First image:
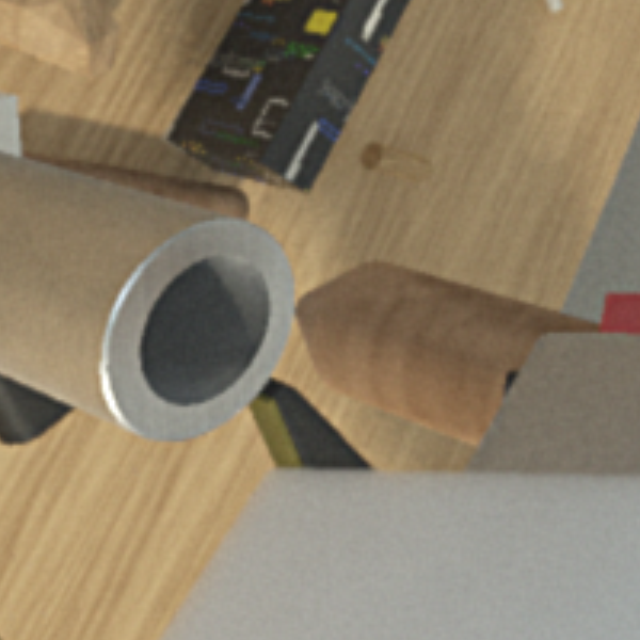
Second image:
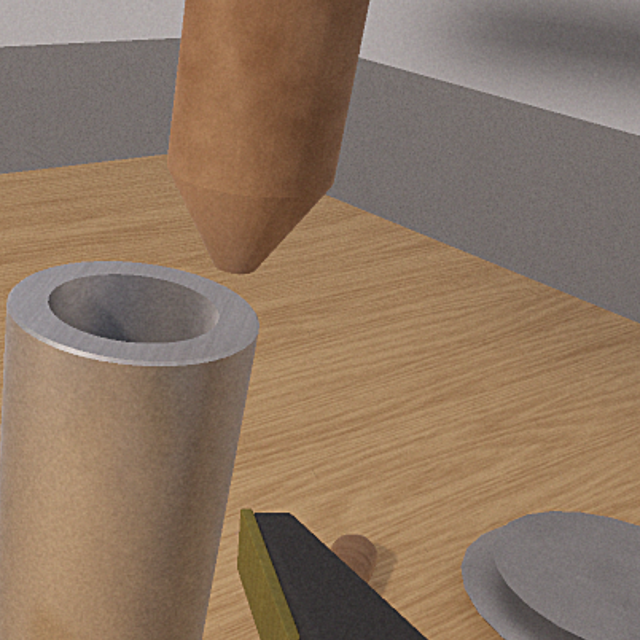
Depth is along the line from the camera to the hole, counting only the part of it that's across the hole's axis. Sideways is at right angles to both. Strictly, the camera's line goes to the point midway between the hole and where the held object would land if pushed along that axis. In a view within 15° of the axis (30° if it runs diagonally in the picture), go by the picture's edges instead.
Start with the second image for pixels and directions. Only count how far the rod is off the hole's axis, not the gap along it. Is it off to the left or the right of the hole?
right
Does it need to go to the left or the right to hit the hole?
left
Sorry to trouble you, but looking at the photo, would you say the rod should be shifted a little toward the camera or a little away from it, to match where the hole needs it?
away
